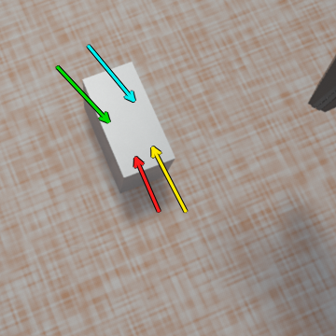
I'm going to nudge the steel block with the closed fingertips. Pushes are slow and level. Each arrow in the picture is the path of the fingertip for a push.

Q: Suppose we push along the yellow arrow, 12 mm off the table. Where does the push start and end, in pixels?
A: From (185, 211) to (153, 148)

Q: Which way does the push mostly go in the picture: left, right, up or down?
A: up

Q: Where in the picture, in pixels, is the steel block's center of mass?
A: (125, 130)

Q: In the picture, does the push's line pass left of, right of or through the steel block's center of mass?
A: Right of it

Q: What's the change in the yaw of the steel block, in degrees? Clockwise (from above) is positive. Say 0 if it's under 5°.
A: -18
